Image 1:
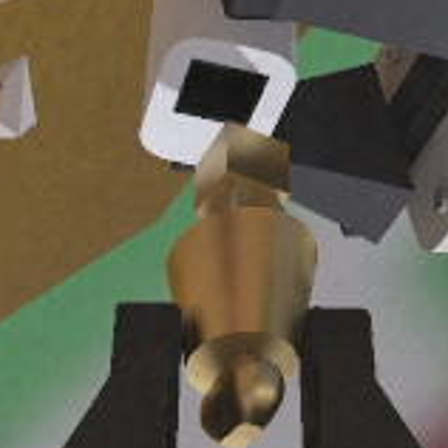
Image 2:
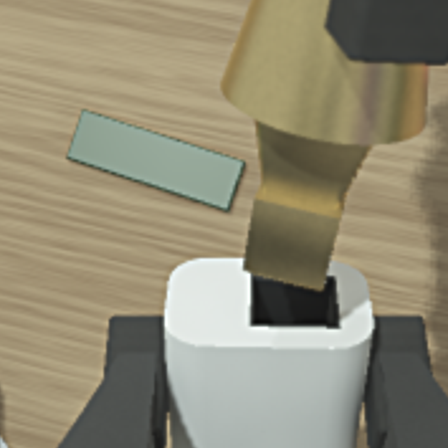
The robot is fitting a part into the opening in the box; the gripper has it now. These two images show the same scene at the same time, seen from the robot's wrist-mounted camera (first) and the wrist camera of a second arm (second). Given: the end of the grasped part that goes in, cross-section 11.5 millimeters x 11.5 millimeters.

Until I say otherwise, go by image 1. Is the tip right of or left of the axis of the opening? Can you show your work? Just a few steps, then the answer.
Tip at (241, 153), opening at (220, 94)
Gap along the axis ≈ 10.5 mm
Pushed straight in, it lands at (243, 105)
Its miss has a component of 23.4 px right
Scale that way ≈ 5.82 px/mm
Offset = 23.4 / 5.82 = 4.0 mm
Answer: right
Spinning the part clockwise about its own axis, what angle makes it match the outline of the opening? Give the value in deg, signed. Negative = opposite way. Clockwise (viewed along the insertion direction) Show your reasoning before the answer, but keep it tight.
Across its tip, its midline runs from (212, 141) to (269, 164)
Matched to the opening, that would run from (210, 146) to (272, 160)
So it's rolled about 12° clockwise
Answer: -12
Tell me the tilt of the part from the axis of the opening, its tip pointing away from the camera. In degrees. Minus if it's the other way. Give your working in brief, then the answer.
If it were straight, the part would be seen about 50° from end-on
It's seen about 43° from end-on
Its back end leans 50 - 43 = 7° towards the camera, so its tip points away from the camera
Answer: 7
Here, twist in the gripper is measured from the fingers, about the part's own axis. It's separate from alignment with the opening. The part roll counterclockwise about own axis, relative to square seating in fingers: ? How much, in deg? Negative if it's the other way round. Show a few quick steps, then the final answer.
Across its tip, its midline runs from (212, 141) to (269, 164)
Square in the fingers, that would run from (208, 152) to (273, 154)
So it's rolled about 26° clockwise
Answer: -26
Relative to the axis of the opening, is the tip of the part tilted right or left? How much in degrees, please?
left, 1°
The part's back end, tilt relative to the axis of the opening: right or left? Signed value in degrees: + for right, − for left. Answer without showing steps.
1
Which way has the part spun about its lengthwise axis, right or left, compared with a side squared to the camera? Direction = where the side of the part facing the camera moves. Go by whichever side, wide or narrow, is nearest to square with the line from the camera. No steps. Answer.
right
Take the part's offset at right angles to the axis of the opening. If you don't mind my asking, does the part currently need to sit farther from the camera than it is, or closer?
closer
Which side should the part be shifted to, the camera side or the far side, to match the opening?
The camera side, 2.5 mm.
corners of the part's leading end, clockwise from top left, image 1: (228, 119), (286, 143), (253, 184), (197, 162)
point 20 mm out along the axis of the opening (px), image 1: (215, 188)
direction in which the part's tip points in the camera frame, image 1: [0.02, -0.82, 0.57]
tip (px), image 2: (289, 260)
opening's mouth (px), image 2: (294, 300)
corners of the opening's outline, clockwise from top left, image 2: (254, 276), (331, 277), (336, 325), (254, 323)
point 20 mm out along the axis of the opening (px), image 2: (301, 186)
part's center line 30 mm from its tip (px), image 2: (331, 57)
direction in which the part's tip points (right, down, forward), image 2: [-0.13, 0.76, 0.63]
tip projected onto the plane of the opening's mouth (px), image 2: (285, 318)
